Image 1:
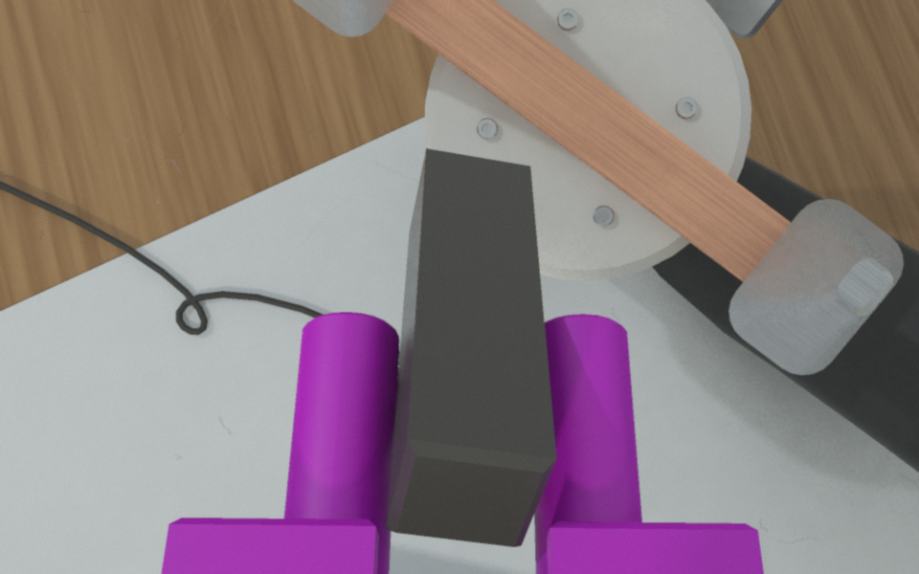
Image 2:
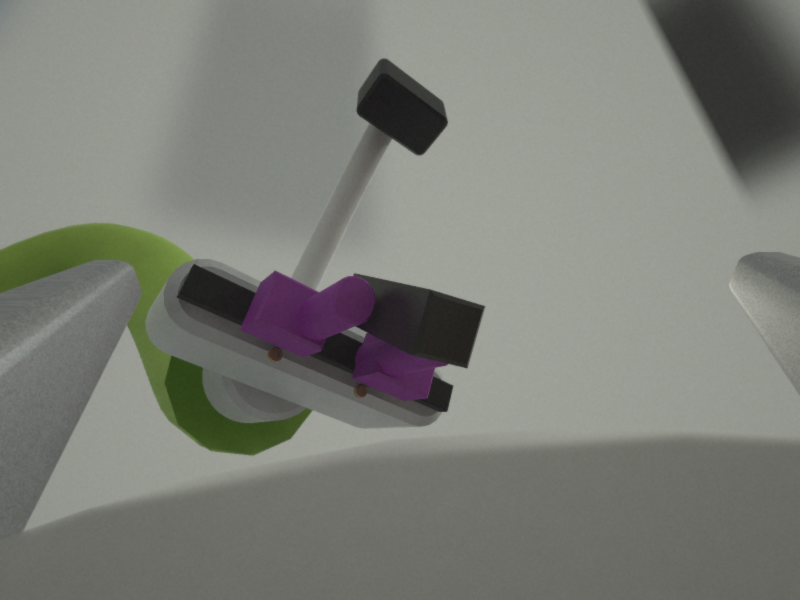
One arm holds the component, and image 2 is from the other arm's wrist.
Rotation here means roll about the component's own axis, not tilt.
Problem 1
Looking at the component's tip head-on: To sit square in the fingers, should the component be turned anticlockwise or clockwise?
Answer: clockwise
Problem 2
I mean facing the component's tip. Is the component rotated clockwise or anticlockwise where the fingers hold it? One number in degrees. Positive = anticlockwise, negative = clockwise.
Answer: 11
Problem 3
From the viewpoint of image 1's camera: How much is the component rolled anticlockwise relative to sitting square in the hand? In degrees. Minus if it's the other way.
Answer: -11
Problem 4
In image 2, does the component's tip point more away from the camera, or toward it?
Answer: toward
